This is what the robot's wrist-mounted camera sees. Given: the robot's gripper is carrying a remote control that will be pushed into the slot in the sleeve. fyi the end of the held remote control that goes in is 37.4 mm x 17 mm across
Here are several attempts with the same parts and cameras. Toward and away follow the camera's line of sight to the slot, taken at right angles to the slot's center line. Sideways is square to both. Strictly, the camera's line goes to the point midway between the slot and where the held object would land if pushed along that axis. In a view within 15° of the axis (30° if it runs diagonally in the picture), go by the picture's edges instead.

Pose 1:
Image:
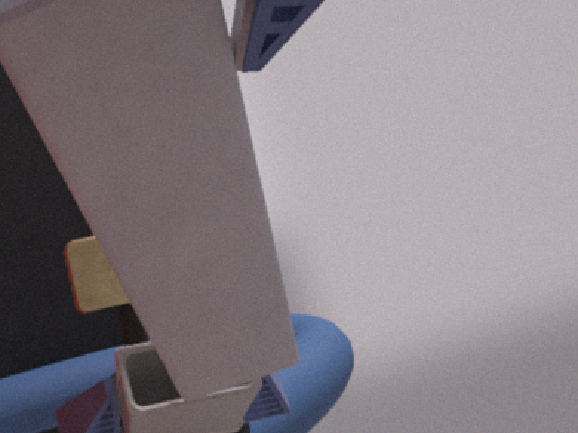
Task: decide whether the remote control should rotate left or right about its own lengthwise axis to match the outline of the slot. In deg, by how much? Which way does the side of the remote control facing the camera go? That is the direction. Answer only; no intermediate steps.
1° left
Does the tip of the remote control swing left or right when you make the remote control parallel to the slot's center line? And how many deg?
21° left
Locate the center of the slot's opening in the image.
(188, 367)
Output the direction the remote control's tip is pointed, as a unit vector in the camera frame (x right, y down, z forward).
[0.30, 0.58, 0.75]
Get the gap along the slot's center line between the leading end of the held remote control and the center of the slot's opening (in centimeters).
0.64

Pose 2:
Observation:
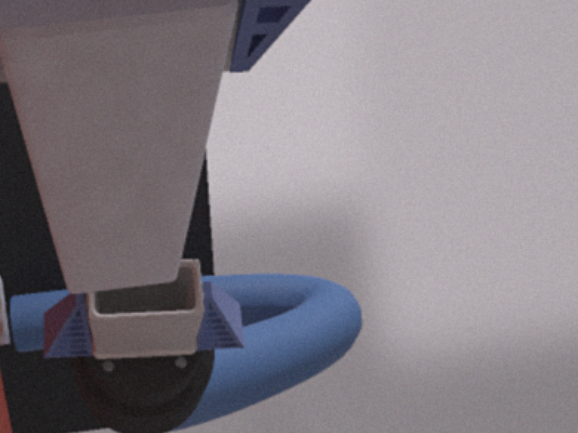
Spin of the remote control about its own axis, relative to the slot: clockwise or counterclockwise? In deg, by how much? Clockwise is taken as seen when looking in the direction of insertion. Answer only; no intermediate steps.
5° counterclockwise
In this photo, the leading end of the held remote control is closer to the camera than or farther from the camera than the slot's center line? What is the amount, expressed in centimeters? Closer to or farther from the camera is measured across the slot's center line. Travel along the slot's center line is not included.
0.06 cm closer
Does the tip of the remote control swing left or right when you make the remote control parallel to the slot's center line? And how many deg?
1° right
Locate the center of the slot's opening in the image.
(144, 289)
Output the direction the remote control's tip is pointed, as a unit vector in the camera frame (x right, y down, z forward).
[0.00, 0.31, 0.95]
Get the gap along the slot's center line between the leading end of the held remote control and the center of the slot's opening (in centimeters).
2.56

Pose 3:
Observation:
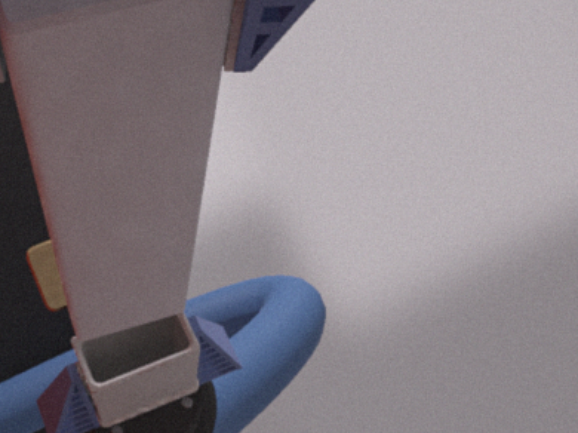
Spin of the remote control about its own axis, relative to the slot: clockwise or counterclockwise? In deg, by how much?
4° clockwise
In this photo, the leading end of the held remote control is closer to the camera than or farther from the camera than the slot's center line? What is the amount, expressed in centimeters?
0.43 cm farther
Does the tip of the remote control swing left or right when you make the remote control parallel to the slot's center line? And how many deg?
2° right
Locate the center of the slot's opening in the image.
(135, 344)
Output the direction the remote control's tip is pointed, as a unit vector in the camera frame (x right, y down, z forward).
[0.02, 0.43, 0.90]
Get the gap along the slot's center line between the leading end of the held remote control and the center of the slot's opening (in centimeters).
2.72

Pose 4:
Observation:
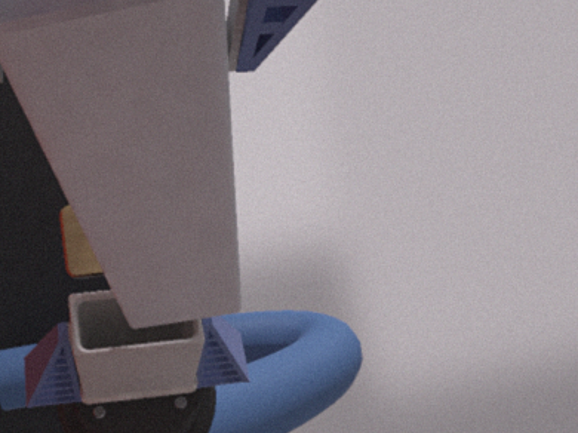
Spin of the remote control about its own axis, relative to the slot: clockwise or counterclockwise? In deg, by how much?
1° clockwise
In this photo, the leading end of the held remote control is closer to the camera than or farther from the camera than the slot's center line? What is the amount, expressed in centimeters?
0.70 cm farther
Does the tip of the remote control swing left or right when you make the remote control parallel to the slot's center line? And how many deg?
9° left
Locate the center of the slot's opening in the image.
(135, 318)
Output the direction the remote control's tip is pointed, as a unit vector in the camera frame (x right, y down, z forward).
[0.17, 0.41, 0.90]
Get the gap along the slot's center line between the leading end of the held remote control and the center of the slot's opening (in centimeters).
0.30
